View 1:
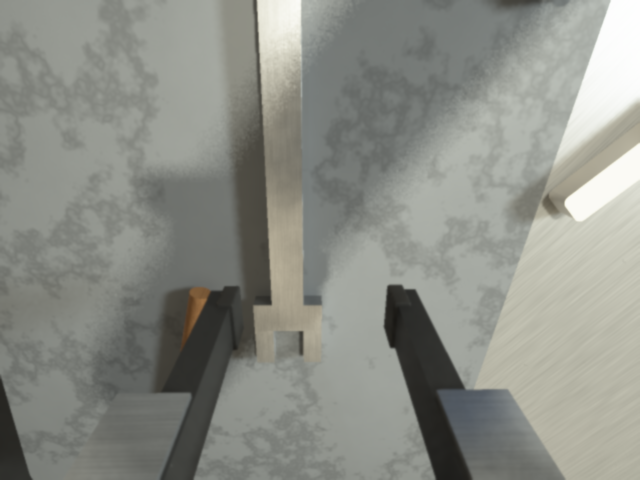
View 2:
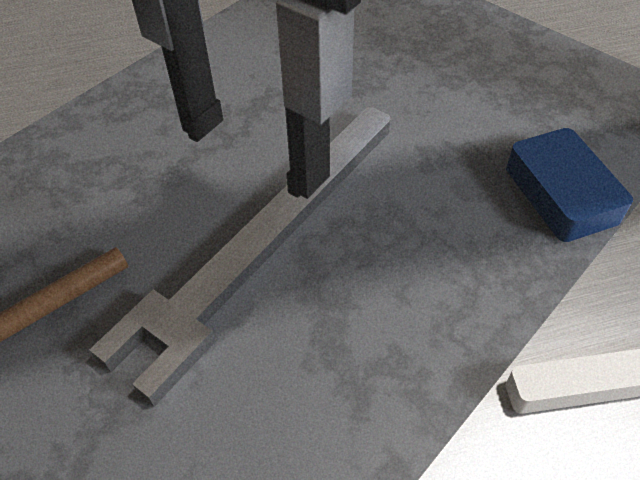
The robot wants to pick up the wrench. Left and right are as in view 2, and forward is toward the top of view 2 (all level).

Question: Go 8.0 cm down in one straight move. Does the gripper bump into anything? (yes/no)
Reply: no
